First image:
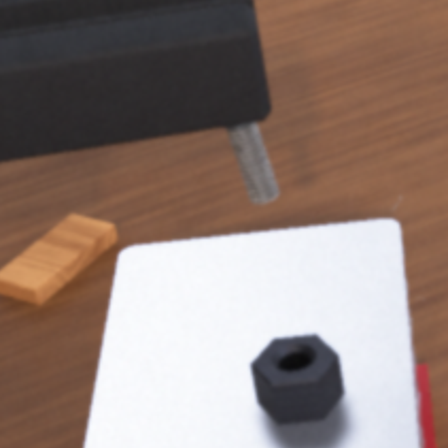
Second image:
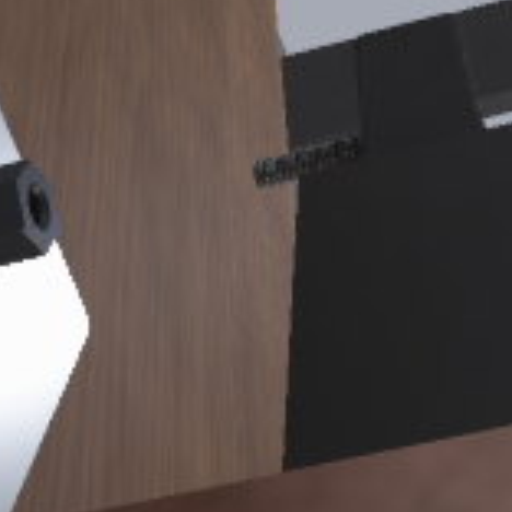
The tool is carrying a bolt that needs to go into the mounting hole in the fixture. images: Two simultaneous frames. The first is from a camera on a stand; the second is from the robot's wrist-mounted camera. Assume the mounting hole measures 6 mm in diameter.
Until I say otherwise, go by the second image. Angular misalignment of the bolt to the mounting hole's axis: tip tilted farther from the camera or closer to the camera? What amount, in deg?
9 degrees farther
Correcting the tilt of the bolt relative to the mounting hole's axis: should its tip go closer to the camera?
yes
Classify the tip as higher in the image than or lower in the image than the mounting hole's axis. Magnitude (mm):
3.6 mm lower
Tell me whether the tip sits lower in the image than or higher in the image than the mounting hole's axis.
lower
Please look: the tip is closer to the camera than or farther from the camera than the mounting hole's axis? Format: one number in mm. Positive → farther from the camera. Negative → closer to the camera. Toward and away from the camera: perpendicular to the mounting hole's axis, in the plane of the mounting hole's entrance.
1.8
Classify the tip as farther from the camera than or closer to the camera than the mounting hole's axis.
farther
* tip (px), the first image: (265, 196)
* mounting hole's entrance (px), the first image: (294, 357)
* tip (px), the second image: (258, 175)
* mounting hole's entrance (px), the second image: (39, 206)
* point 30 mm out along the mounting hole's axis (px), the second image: (216, 162)
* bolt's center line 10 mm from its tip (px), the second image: (317, 161)
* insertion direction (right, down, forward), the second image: [-0.96, 0.24, 0.13]
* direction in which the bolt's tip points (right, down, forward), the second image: [-0.93, 0.24, 0.28]
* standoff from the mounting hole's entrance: 35.7 mm
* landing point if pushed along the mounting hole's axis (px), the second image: (48, 226)
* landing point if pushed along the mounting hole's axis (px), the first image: (295, 371)
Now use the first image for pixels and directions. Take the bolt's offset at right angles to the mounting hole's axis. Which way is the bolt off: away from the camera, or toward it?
toward
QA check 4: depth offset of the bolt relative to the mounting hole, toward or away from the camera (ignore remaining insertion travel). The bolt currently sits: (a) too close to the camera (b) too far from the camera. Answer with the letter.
a
